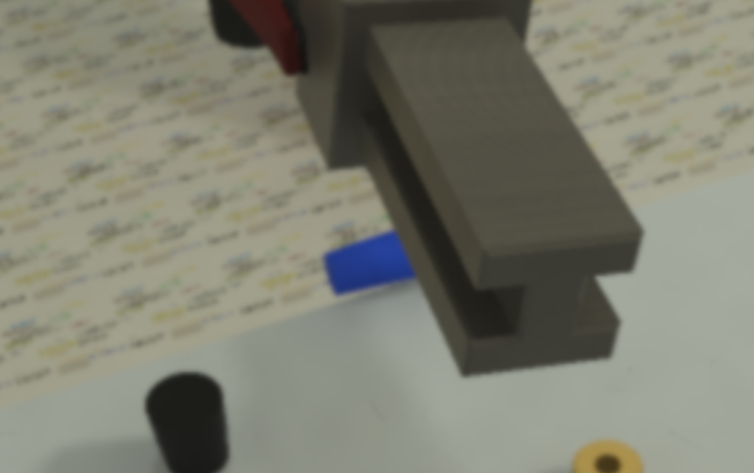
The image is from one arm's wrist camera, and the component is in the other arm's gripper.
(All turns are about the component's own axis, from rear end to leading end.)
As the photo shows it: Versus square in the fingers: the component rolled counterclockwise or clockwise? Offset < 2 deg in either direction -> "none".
clockwise
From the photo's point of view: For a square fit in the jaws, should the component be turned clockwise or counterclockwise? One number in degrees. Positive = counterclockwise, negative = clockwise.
10
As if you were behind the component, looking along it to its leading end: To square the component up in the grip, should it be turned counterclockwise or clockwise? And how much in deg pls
clockwise, 10 deg
